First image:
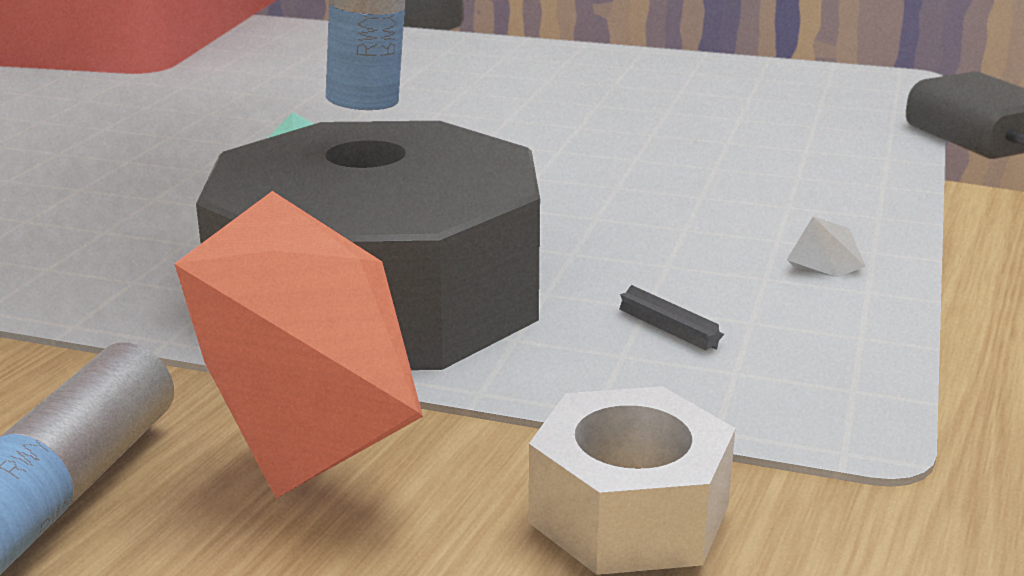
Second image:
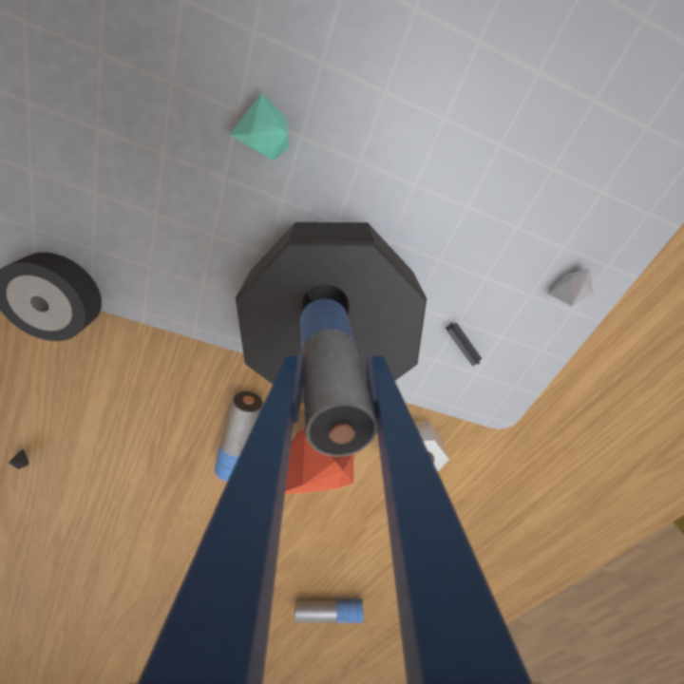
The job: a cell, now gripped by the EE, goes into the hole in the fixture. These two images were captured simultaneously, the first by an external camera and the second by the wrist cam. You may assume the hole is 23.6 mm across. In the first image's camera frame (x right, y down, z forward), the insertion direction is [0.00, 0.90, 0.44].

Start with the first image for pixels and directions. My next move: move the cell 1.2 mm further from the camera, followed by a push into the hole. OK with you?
No. That move goes the wrong way. Tilt the cell's back end 6° to the left, pivoting on its tip. Move the cell 1.2 mm nearer to the camera. Then slide it straight in.
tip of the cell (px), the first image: (362, 99)
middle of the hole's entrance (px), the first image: (365, 153)
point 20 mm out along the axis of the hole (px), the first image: (362, 87)
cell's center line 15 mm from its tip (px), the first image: (364, 48)
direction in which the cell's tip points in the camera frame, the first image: [-0.10, 0.90, 0.43]
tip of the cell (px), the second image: (323, 320)
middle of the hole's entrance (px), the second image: (325, 307)
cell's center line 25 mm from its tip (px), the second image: (328, 349)
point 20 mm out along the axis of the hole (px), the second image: (324, 326)
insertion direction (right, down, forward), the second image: [0.00, -0.52, 0.85]
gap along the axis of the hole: 16.0 mm
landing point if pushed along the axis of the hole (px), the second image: (324, 304)
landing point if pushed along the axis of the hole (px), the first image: (364, 152)
